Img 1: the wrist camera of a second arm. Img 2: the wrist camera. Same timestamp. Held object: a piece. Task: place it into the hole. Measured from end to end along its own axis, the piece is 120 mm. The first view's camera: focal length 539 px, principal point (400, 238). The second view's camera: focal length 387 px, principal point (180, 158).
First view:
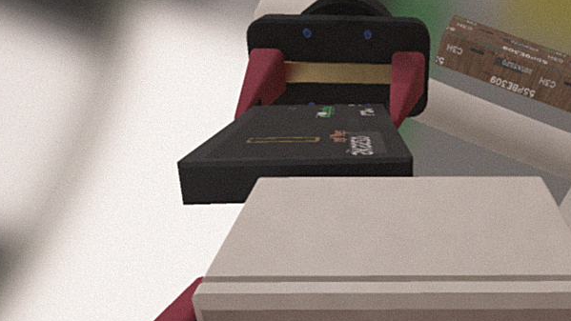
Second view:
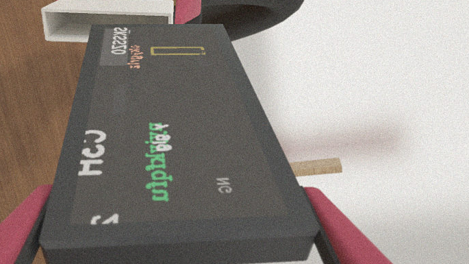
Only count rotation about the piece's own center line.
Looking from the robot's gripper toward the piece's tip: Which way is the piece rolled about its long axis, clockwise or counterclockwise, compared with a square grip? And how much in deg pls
1° clockwise
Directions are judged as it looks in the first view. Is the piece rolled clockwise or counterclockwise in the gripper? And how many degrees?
1° counterclockwise
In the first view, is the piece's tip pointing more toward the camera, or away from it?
Toward
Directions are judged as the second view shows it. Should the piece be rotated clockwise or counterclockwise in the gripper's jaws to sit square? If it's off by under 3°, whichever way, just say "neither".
neither
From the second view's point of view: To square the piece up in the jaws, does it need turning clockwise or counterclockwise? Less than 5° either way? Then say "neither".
neither
